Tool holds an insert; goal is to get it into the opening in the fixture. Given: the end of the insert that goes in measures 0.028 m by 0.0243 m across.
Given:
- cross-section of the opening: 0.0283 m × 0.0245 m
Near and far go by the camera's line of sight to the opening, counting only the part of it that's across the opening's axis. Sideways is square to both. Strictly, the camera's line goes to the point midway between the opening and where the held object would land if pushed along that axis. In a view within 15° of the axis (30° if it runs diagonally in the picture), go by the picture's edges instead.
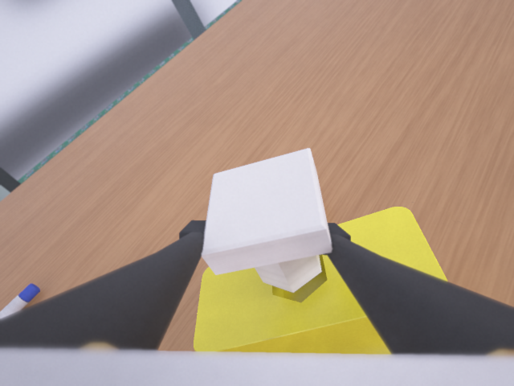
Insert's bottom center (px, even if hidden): (291, 264)
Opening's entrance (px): (297, 273)
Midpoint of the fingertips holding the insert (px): (263, 230)
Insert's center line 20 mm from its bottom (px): (277, 235)
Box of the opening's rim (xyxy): [271, 248, 326, 301]
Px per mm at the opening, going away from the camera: 1.9
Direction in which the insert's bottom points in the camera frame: [0.33, 0.69, 0.64]
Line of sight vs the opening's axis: 38.3°
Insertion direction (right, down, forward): [0.44, 0.67, 0.59]
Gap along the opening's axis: 7 mm
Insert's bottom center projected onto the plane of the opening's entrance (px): (297, 273)
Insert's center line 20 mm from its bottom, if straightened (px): (272, 235)
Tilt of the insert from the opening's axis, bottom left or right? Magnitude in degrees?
5.5° left
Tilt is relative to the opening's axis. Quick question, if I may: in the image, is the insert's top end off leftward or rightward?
It is off 5.5° rightward.
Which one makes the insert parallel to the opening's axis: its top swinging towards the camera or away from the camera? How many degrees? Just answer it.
4.1° away
